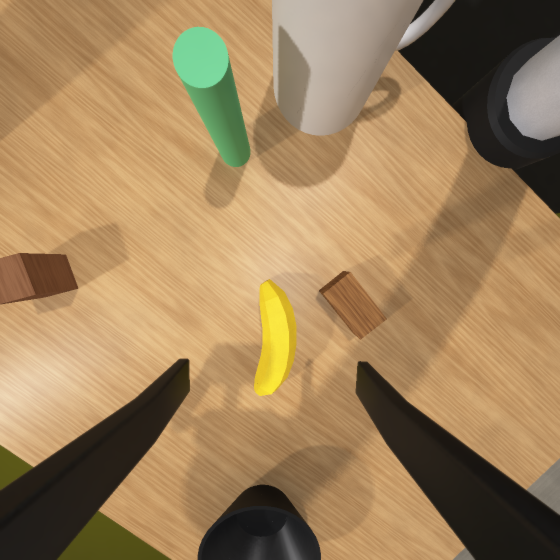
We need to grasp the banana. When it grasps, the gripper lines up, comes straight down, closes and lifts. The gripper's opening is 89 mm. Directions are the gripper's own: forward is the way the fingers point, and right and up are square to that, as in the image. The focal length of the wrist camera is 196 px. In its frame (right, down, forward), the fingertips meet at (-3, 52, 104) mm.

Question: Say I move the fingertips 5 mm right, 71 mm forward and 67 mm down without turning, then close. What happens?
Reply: It slips out as the fingers close.

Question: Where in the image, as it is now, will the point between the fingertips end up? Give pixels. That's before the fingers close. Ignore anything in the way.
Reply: (278, 400)
